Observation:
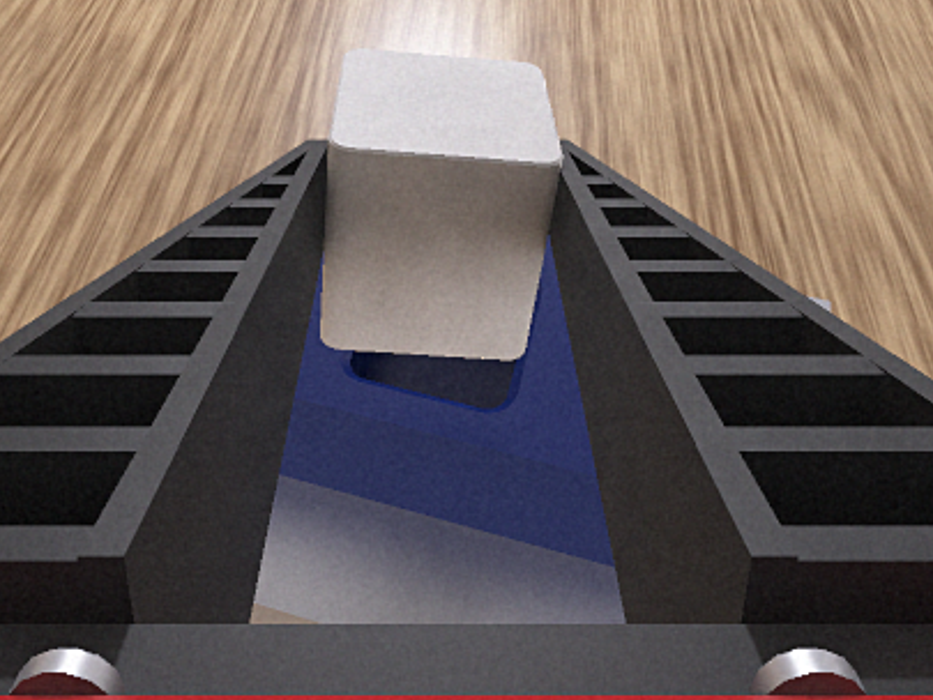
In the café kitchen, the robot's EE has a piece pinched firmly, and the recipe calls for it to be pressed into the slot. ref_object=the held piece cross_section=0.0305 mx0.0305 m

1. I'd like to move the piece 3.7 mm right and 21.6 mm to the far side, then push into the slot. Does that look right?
Not yet. Swing the piece's tail end 5.7° left and 13.7° to the near side, pivoting on its leading end. Roll it 15.7° clockwise, as seen from its tail end. Then make that move, and guide it straight in.

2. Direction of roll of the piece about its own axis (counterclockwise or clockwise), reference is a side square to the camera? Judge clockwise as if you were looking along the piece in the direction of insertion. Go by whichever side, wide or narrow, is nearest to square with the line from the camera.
Counterclockwise
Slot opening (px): [444, 321]
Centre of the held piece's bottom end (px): [423, 289]
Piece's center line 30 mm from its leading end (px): [442, 126]
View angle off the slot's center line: 34.8°
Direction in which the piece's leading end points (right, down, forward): [-0.10, 0.85, 0.51]
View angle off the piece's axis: 50.6°
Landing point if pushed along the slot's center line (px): [425, 416]
